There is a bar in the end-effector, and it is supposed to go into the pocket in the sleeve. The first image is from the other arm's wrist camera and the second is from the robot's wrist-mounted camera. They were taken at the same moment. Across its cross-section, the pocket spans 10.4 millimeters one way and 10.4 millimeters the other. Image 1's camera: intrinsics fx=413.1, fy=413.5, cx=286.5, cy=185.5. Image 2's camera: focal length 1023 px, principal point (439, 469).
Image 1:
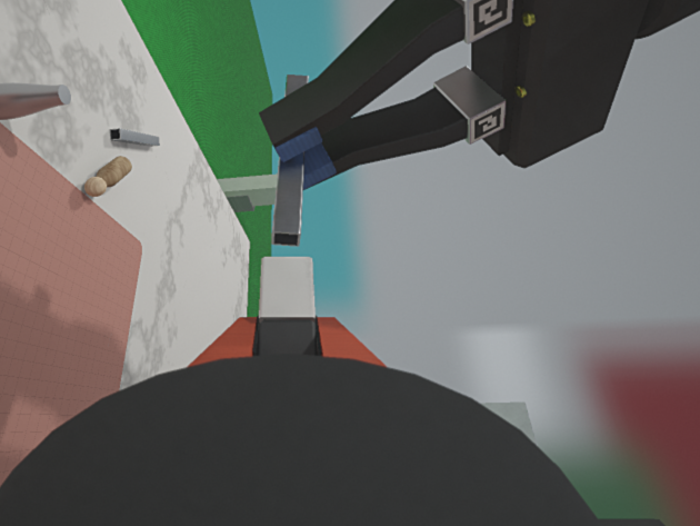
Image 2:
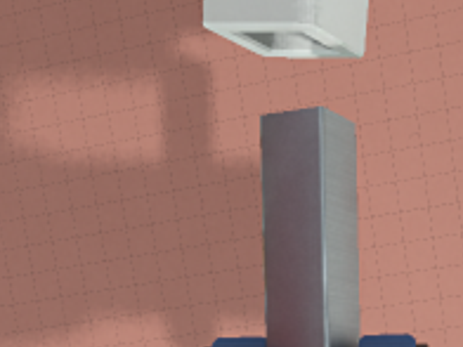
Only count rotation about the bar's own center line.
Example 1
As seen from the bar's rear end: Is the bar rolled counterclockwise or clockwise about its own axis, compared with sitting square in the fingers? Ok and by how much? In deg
23° counterclockwise

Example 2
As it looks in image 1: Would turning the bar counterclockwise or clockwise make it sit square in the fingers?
counterclockwise

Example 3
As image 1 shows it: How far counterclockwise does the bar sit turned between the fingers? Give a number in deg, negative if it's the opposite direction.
-23
